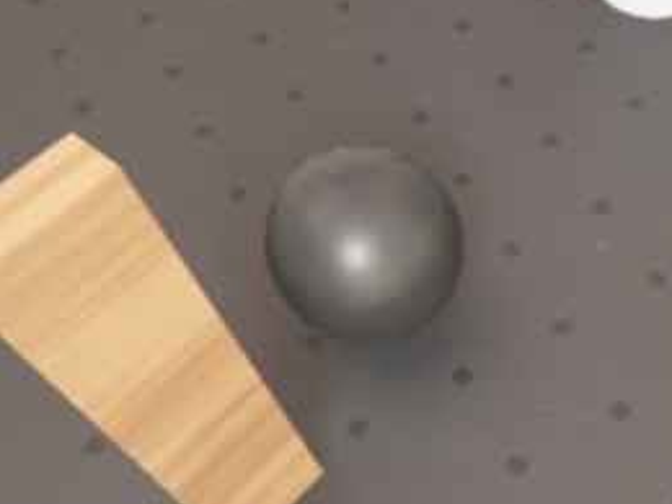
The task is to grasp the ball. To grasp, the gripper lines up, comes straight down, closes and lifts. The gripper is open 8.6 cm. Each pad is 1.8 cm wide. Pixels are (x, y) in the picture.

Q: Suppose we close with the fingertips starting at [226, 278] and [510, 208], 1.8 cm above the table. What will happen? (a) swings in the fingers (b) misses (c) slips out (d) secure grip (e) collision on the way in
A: d
